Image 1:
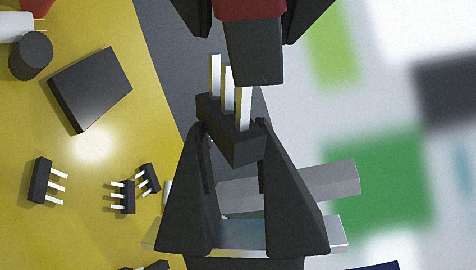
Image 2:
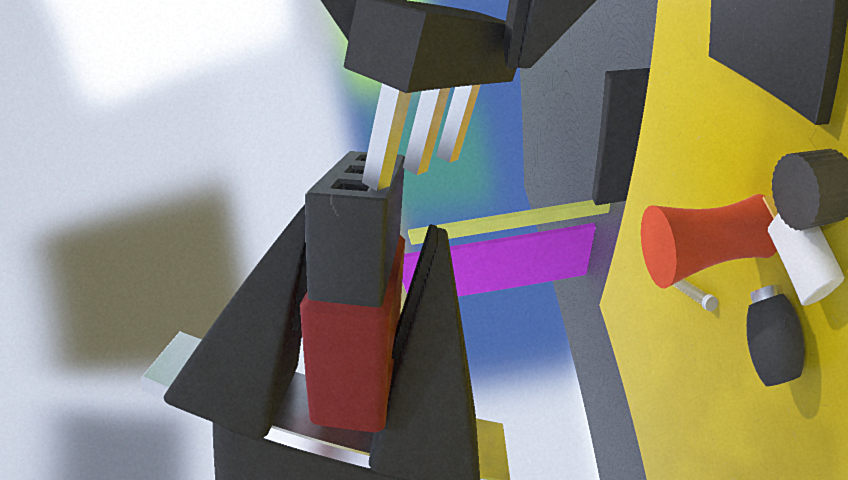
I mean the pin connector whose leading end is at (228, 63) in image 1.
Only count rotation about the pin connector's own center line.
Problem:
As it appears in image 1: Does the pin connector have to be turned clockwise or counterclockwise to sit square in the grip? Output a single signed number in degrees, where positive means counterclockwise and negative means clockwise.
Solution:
-33
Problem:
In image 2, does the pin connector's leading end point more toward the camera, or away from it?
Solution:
away
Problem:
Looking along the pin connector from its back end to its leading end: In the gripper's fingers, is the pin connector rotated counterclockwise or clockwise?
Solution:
clockwise
